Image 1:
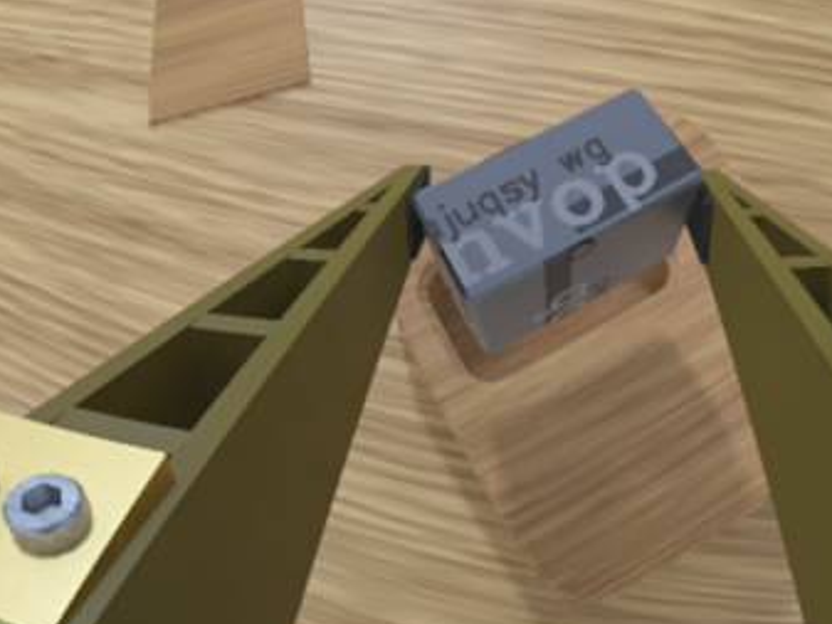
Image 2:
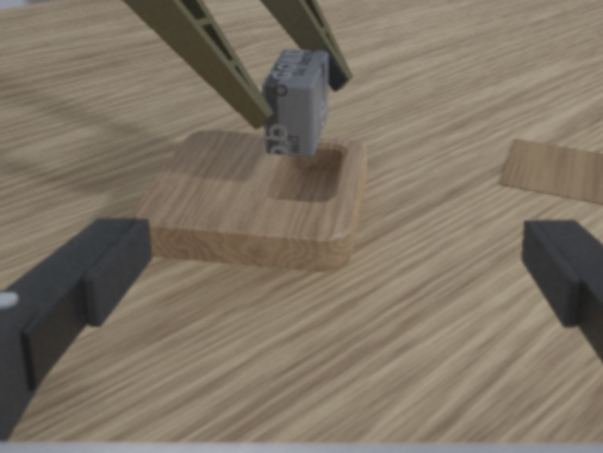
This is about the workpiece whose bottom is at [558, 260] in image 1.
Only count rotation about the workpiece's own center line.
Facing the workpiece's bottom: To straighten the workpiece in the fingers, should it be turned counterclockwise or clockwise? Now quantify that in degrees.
Counterclockwise, 31°
